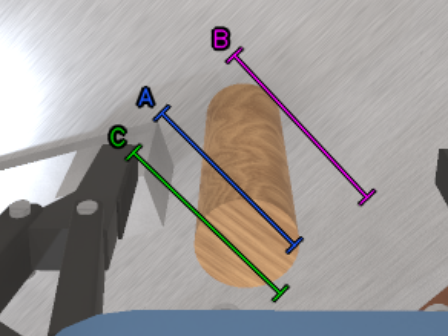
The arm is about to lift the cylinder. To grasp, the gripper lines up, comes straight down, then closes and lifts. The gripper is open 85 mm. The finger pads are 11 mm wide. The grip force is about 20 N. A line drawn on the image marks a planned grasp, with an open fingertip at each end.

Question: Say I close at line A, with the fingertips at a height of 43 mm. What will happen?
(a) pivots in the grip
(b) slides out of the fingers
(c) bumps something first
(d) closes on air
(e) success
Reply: e
